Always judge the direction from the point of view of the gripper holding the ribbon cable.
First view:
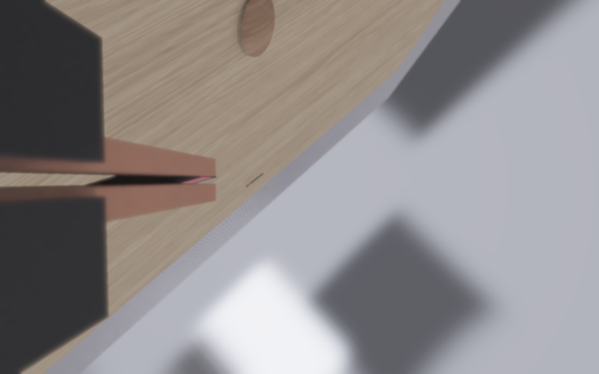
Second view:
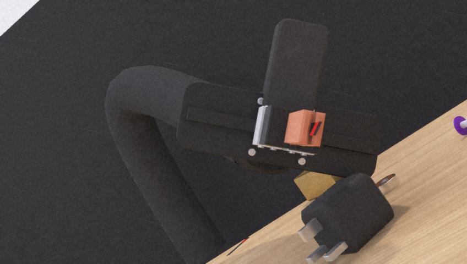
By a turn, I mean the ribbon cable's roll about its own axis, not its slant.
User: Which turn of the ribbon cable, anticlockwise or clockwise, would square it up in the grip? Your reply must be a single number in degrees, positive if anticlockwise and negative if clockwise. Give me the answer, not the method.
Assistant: -15
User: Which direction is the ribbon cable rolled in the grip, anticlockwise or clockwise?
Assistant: anticlockwise
